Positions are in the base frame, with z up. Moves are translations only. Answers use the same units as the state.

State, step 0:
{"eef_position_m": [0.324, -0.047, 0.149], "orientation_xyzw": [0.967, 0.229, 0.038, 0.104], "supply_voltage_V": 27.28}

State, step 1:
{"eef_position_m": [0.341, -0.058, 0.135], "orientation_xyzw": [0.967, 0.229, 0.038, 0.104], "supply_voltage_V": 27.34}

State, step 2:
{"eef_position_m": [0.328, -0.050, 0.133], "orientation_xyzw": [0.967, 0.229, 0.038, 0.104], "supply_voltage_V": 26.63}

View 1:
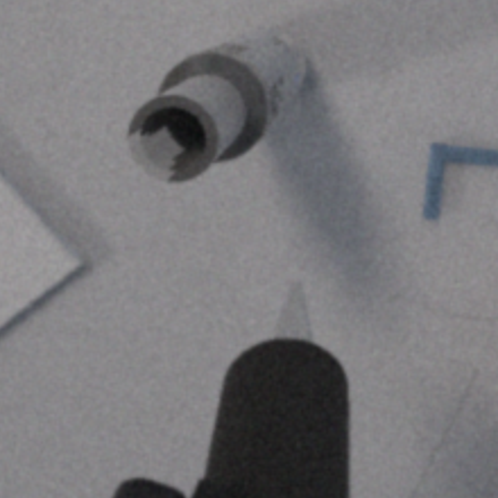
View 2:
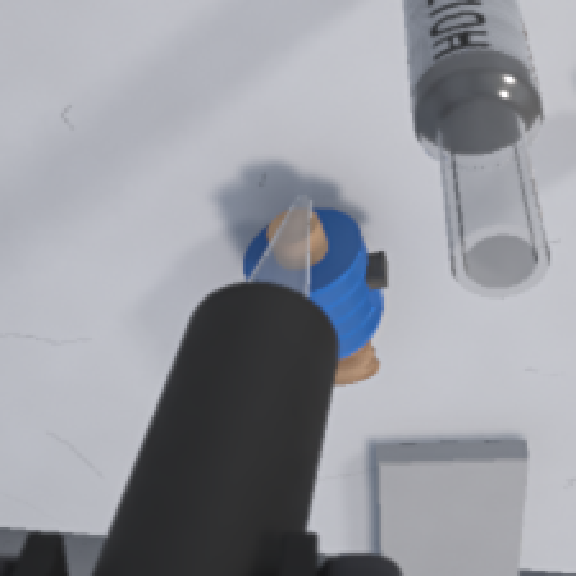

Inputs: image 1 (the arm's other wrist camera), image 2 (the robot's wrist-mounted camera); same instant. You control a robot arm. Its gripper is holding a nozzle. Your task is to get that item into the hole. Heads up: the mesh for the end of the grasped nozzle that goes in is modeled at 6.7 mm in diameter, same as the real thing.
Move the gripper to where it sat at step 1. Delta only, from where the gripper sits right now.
[0.013, -0.008, 0.002]
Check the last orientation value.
[0.967, 0.229, 0.038, 0.104]
